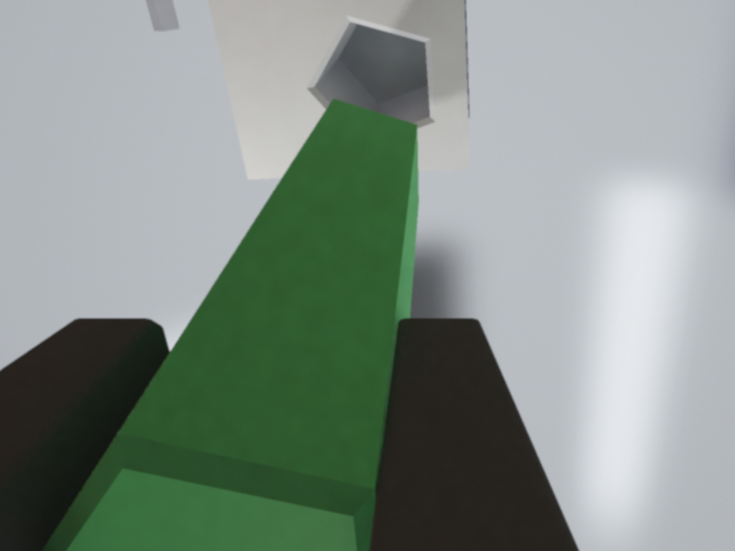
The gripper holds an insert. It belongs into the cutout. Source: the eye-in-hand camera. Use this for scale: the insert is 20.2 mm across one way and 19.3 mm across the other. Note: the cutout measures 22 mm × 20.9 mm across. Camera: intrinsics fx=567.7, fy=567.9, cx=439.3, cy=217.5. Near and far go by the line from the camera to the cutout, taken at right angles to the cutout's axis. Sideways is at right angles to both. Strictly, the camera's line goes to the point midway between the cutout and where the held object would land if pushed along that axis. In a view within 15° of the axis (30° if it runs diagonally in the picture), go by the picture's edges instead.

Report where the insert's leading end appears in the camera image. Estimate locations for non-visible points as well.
(361, 162)
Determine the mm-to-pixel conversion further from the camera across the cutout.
5.4
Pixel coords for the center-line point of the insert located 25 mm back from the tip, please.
(334, 243)
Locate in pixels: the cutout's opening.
(376, 84)
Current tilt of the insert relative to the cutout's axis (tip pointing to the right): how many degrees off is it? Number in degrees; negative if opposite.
0
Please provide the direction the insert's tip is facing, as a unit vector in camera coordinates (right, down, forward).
[0.00, -0.45, 0.89]
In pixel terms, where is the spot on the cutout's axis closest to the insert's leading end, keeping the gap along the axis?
(359, 121)
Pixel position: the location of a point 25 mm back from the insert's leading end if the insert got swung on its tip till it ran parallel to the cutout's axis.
(332, 243)
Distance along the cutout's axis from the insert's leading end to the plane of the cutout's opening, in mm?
22 mm
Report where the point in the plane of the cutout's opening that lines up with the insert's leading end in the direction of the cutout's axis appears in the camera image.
(377, 119)
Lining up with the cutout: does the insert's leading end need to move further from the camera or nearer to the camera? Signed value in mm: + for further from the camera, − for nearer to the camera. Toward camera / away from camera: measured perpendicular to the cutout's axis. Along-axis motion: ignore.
-6
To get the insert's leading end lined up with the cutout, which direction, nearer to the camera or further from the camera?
Nearer
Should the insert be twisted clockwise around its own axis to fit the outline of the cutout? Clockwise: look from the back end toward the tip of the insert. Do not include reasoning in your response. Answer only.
No
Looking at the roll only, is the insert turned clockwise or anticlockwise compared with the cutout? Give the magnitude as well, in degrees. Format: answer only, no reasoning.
3 degrees clockwise
